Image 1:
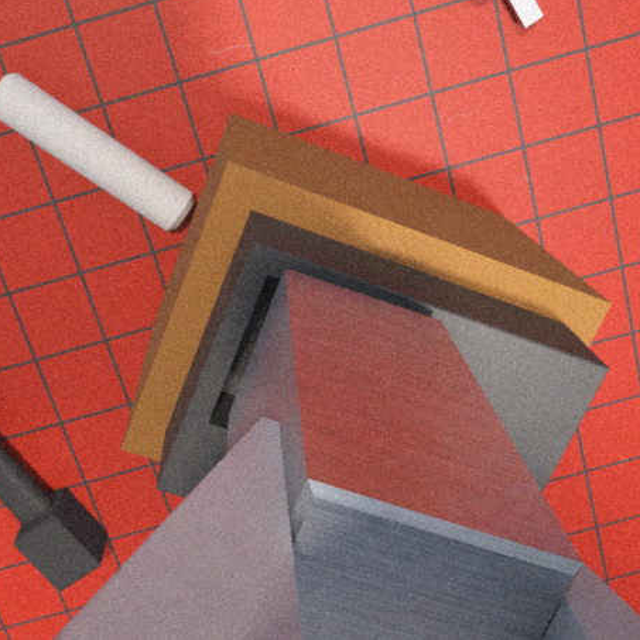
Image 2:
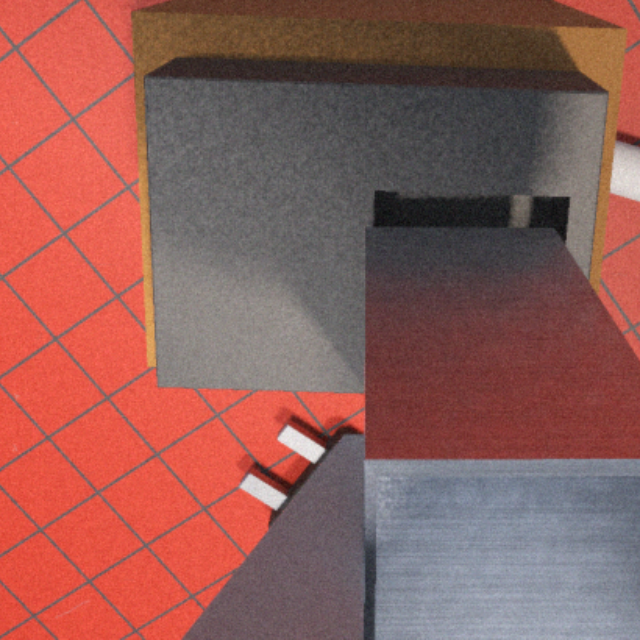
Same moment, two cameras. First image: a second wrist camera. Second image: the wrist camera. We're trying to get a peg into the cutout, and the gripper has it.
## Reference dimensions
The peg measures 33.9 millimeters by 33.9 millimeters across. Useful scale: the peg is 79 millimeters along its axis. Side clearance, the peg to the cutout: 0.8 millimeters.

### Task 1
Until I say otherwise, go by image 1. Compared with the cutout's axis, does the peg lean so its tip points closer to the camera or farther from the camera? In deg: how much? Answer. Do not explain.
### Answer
Farther, 1°
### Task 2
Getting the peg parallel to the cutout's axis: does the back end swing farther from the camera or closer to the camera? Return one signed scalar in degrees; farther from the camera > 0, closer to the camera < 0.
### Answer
1
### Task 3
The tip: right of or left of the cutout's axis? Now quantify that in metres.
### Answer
Right, 0.004 m
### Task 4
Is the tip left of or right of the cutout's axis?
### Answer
Right
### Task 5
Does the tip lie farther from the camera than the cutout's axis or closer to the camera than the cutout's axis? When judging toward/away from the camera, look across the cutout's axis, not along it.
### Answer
Closer
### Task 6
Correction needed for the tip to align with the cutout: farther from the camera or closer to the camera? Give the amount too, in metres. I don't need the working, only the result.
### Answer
Farther, 0.003 m
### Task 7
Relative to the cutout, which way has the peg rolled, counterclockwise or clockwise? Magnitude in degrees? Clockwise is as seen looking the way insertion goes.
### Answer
Counterclockwise, 1°
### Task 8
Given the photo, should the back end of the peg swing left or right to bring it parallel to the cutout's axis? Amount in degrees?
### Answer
Right, 1°
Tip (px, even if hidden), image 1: [333, 365]
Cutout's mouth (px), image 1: [315, 377]
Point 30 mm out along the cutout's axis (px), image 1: [331, 450]
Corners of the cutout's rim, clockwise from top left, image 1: [267, 274], [426, 330], [360, 472], [207, 423]
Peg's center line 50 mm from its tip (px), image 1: [362, 502]
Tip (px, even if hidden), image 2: [456, 312]
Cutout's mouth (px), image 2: [466, 285]
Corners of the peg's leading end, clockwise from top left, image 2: [372, 231], [545, 232], [535, 388], [370, 388]
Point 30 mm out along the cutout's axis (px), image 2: [482, 355]
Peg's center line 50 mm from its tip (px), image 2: [490, 456]
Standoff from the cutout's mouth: 0.002 m
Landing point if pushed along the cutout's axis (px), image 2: [455, 308]
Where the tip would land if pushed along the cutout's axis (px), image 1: [332, 361]
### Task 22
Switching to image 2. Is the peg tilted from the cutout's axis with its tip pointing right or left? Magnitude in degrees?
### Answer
Left, 1°
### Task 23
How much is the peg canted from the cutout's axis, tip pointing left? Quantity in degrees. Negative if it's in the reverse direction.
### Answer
1
